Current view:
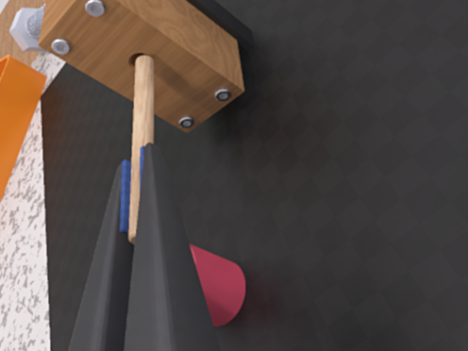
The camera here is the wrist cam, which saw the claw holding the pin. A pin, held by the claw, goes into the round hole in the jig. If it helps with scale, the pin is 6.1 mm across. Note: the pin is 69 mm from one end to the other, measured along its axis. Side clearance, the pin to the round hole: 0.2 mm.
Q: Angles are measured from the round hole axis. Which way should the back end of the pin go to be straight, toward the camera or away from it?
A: Away from the camera, by 2°.

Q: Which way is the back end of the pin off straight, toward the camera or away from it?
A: Toward the camera, by 2°.

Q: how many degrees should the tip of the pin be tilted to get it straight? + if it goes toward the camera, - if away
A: +2°

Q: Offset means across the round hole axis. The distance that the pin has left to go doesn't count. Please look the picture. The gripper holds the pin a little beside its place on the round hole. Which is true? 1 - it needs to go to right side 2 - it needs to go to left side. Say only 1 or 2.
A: 2

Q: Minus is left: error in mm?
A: 1.6 mm

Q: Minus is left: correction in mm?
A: -1.6 mm

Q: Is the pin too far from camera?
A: No
